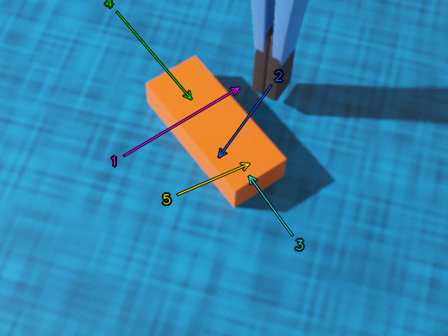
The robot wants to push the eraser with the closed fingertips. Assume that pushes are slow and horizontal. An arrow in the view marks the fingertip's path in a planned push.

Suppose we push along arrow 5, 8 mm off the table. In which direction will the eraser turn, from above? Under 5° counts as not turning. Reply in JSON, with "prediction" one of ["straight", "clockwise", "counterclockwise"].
{"prediction": "counterclockwise"}
